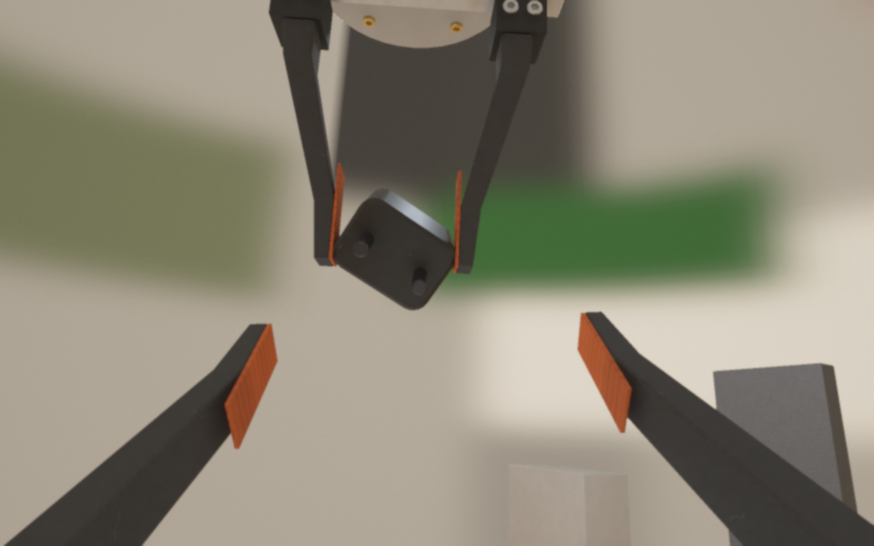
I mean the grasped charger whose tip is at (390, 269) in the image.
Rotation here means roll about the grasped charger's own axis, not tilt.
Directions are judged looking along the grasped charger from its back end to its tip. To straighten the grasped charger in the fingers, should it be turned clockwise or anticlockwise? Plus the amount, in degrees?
31 degrees clockwise

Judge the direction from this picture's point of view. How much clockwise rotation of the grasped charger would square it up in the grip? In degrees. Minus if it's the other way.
-31

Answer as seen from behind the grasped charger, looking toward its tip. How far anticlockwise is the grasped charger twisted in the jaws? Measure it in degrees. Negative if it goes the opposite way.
31

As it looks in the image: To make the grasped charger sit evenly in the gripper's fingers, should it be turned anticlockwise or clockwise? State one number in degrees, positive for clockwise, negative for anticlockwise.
-31

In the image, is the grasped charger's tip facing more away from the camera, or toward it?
Toward
